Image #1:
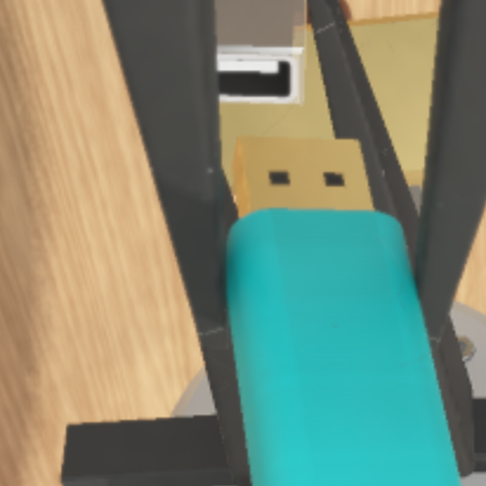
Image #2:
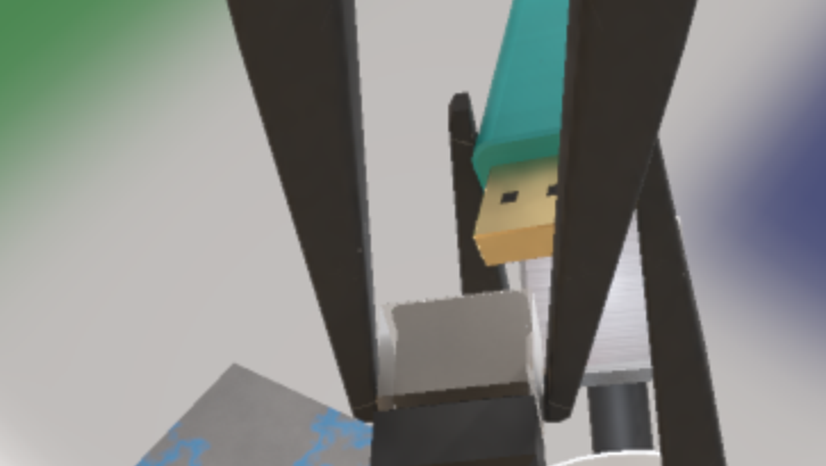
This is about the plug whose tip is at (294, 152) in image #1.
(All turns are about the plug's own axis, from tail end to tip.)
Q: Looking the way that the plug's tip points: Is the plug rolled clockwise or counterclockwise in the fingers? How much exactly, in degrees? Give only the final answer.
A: 9.8 degrees clockwise
